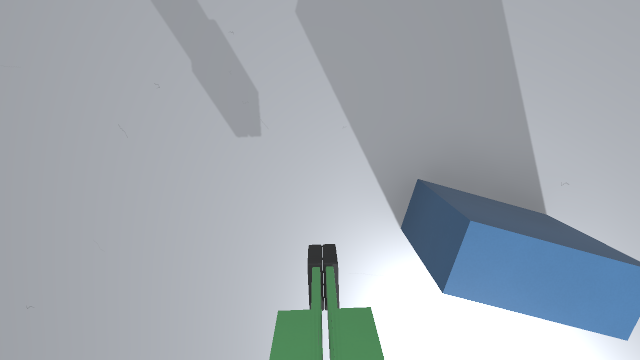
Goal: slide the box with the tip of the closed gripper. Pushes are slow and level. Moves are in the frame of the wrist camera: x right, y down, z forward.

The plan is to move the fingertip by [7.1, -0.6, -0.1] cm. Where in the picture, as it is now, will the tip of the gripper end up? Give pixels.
[468, 253]

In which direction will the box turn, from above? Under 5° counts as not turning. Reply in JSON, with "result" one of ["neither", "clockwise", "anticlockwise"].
{"result": "neither"}

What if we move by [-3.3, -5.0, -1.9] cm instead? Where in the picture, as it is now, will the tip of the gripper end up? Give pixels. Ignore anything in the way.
[247, 161]

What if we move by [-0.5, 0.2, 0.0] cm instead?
[313, 270]

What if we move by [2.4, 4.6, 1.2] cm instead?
[368, 348]

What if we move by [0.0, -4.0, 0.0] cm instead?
[322, 183]

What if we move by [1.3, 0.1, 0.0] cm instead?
[349, 268]

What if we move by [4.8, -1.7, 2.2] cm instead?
[410, 225]
